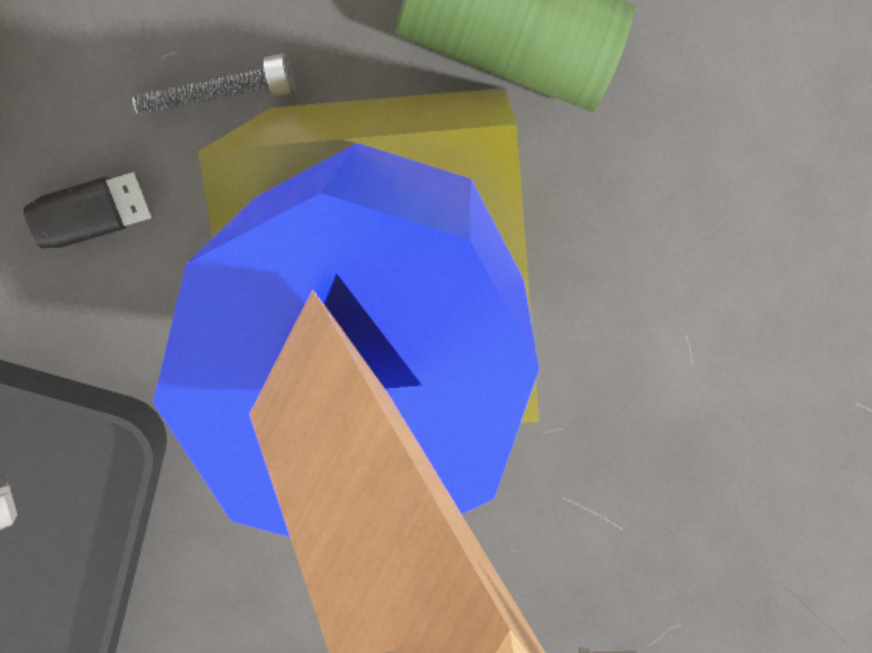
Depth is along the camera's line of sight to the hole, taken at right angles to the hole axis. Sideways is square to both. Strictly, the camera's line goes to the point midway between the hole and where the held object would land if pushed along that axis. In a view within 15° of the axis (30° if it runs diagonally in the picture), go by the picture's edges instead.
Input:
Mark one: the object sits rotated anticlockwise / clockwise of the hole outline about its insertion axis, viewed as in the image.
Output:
clockwise

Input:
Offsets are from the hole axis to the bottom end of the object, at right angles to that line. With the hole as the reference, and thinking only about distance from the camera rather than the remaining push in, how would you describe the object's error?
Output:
Further from the camera than the target

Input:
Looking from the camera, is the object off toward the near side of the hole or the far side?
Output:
Far side

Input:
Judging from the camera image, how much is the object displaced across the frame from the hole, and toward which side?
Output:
4.1 mm toward the left

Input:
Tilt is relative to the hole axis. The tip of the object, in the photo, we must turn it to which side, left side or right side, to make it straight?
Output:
right
